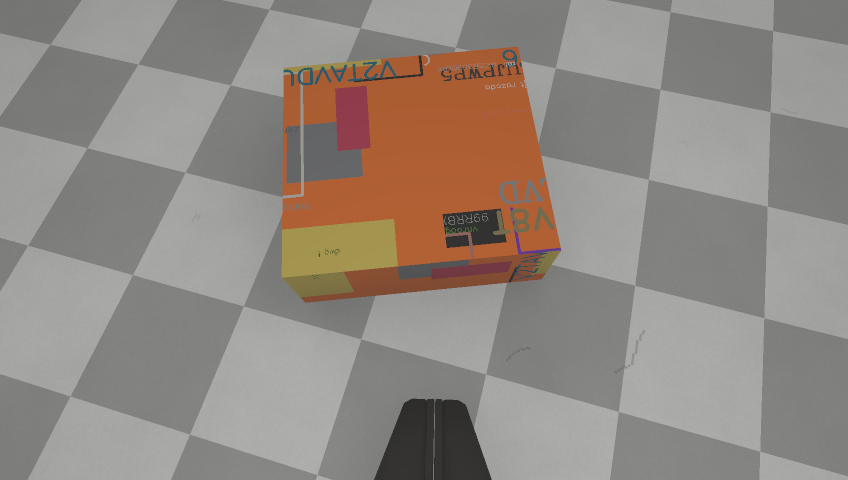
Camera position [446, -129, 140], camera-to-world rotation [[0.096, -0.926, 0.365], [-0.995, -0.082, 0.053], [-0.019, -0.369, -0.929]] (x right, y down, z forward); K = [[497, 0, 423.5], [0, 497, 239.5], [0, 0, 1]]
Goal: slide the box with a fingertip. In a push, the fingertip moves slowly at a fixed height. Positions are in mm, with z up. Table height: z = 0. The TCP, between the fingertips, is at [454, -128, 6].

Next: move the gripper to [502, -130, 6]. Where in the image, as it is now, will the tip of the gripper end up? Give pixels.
[455, 230]

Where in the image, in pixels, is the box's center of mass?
[412, 173]

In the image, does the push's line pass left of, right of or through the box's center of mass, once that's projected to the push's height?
Right of it

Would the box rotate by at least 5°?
Yes
